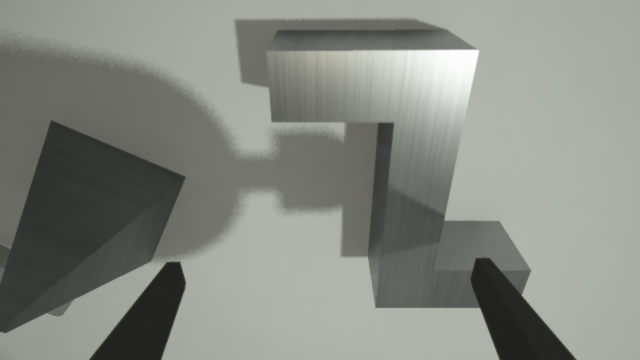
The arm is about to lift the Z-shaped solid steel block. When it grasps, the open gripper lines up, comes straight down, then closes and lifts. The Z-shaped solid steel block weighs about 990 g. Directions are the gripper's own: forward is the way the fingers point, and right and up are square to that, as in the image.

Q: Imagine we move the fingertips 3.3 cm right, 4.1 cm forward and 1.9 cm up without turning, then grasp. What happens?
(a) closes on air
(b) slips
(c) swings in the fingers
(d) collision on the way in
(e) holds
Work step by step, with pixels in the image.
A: Open fingertips: [288, 159] and [531, 155]
Their height above the table: 1.0 cm
Way in: clear.
The fingers overlap it by 2.2 cm from their tips.
Width at the pads: 2.1 cm
Once gripped, the pads press on it head-on.
Weight: about 990 g
Center of mass: [407, 181], 0.7 cm horizontally from the middle of where it's gripped
The pads can hold that.
Answer: e

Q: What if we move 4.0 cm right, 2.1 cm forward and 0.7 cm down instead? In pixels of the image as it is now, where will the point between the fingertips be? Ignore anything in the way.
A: [432, 243]

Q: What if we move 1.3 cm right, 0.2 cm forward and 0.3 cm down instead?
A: [365, 271]

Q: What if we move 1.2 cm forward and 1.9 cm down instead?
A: [326, 284]

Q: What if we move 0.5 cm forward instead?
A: [327, 259]

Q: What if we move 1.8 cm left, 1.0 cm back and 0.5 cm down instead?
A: [268, 305]

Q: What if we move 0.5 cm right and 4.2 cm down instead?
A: [341, 351]

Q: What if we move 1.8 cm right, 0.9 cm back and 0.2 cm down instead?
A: [385, 294]
